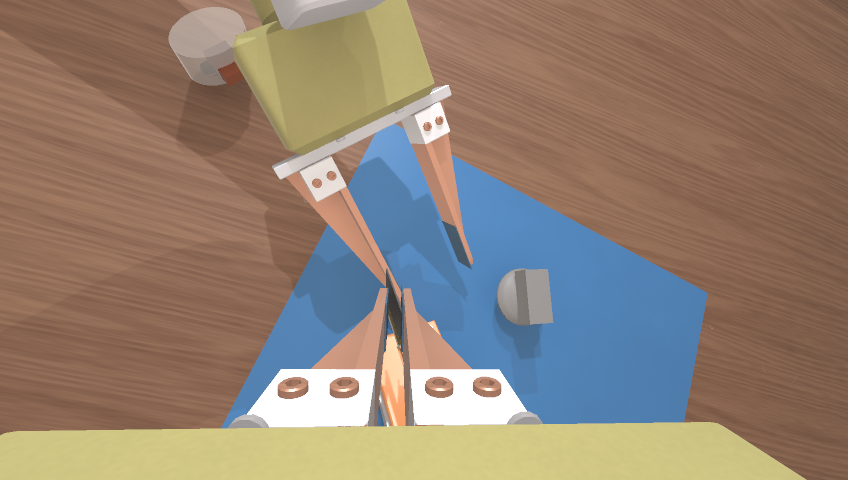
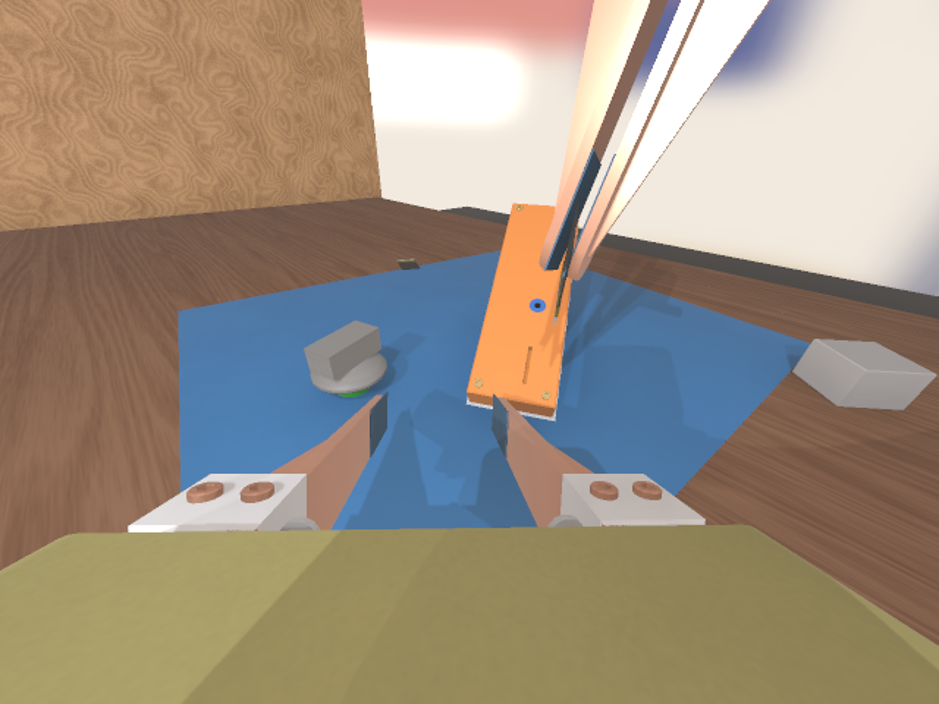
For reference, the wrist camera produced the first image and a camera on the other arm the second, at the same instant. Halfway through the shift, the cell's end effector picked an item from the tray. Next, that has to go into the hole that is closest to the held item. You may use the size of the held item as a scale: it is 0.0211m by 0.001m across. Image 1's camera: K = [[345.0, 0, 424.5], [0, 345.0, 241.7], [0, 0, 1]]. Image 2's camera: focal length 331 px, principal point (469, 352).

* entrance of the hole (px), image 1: (403, 362)
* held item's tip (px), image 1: (392, 327)
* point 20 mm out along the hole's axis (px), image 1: (405, 349)
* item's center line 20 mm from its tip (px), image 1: (393, 308)
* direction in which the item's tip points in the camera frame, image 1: [-0.09, 0.62, 0.78]
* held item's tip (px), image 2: (558, 300)
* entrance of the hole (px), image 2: (527, 364)
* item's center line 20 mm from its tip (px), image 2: (566, 262)
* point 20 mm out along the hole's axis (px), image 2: (529, 347)
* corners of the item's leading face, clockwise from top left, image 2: (559, 279), (562, 279), (556, 323), (553, 323)
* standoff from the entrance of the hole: 56.2 mm
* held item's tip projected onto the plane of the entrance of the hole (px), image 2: (544, 363)
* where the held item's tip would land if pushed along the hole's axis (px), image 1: (392, 370)
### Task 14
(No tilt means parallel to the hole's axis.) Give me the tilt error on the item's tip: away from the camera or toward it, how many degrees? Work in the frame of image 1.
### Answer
Away from the camera, 2.3°
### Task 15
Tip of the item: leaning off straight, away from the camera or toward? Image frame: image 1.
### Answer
Away
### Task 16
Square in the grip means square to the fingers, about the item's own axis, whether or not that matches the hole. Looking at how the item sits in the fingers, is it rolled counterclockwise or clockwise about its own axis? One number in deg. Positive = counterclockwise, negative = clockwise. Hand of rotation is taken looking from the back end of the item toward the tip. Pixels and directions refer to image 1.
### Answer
18.8
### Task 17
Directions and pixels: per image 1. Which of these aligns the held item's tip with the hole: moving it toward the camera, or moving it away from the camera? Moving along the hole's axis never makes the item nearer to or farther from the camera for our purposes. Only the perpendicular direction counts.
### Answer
away
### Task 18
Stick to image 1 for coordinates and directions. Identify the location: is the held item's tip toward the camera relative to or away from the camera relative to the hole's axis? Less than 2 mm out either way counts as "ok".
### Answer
toward
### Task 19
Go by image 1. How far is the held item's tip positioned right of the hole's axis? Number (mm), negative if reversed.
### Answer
-7.0
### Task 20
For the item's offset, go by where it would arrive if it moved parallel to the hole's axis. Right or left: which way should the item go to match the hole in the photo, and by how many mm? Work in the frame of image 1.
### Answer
Right, 7.0 mm
